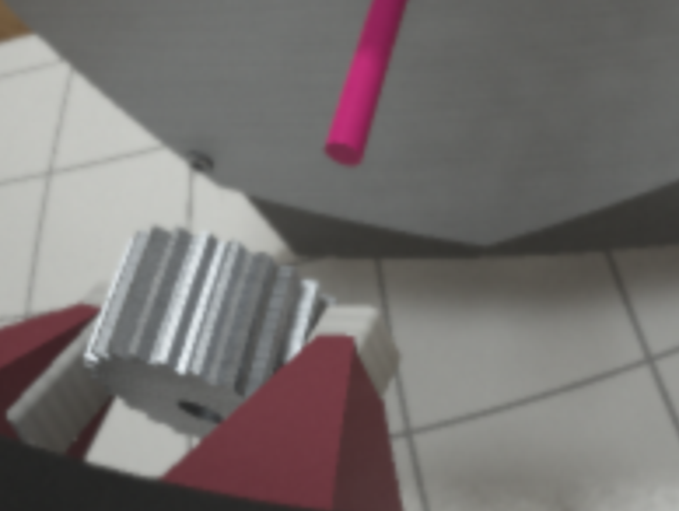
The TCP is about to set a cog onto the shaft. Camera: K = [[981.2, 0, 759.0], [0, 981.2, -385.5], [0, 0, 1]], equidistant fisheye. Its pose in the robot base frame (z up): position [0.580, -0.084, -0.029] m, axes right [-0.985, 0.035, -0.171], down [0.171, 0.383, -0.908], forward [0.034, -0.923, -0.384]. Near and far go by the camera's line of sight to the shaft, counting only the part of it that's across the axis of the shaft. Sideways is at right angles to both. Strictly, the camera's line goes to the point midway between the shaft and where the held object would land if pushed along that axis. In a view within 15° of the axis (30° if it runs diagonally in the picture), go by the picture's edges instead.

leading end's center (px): (236, 290)
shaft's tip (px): (343, 154)
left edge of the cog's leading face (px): (139, 250)
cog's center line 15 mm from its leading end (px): (205, 395)
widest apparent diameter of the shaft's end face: 40 px
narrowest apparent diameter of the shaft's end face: 20 px
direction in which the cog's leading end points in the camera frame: [-0.07, -0.38, 0.92]
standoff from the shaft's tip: 22.0 mm
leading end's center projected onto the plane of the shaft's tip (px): (280, 155)
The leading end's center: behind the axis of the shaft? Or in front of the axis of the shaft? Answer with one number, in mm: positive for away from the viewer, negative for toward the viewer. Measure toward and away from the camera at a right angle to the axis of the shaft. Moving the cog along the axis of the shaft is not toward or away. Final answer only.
+5.9
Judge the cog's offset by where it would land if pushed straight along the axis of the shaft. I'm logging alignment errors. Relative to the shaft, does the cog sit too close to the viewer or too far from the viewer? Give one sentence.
It sits too far from the viewer.
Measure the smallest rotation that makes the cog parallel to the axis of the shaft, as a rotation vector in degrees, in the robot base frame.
[0, 0, 0]
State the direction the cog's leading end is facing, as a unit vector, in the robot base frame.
[0.04, -1.00, 0.00]
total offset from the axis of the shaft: 9.8 mm
